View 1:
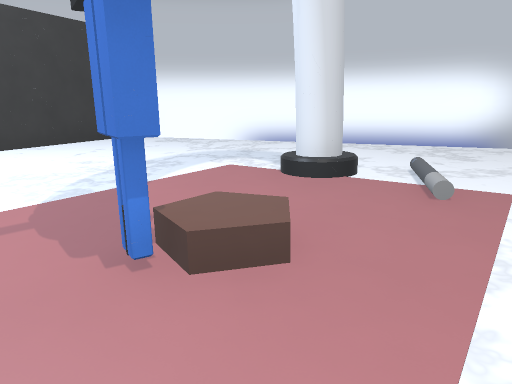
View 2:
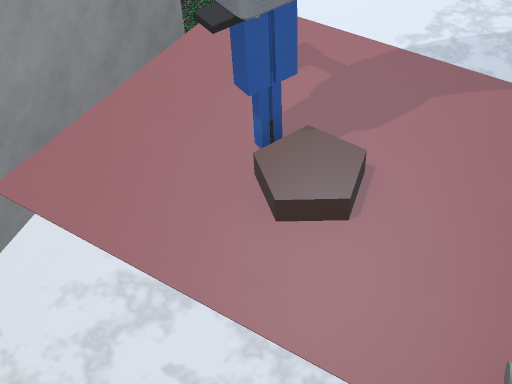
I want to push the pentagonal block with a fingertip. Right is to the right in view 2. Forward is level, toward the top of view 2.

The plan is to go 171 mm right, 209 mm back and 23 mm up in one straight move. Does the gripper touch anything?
Yes.
